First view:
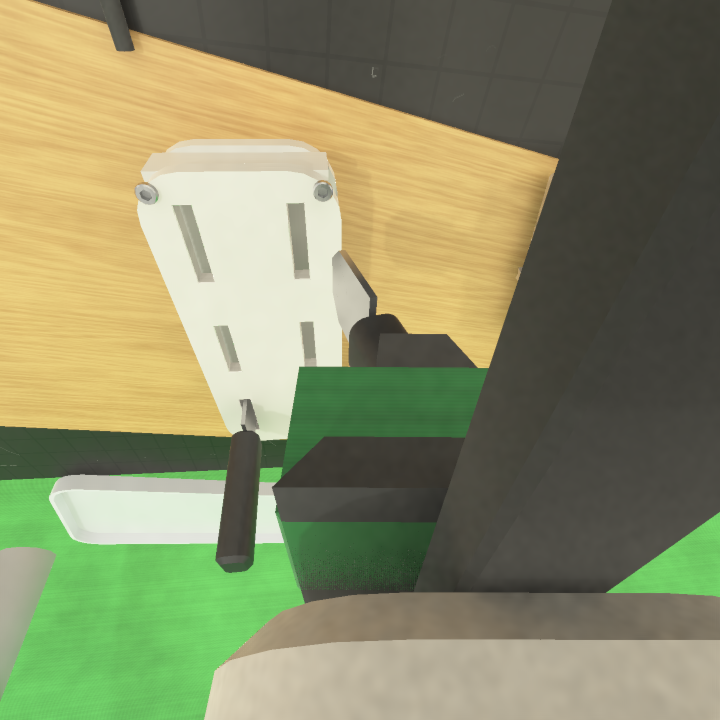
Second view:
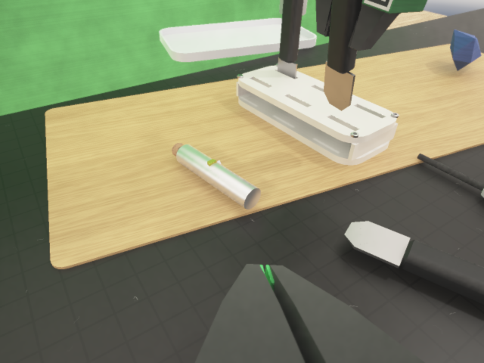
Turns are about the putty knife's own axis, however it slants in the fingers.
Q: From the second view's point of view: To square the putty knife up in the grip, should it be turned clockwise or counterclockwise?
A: counterclockwise
